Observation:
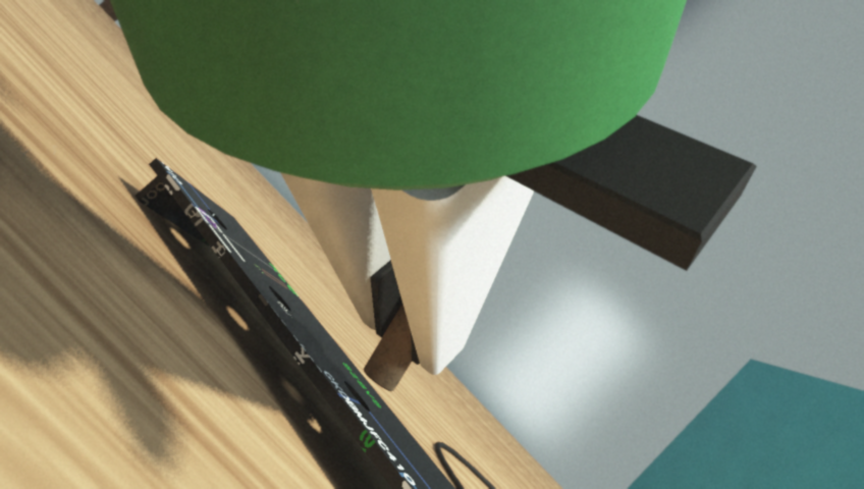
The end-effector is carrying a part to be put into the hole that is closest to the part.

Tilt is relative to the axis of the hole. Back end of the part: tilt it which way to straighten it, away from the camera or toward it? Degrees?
Away from the camera, 9°
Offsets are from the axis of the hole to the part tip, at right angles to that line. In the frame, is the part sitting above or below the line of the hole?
Below
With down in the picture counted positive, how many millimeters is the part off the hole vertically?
0.8 mm
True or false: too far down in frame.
True
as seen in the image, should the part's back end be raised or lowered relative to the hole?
it should be lowered.
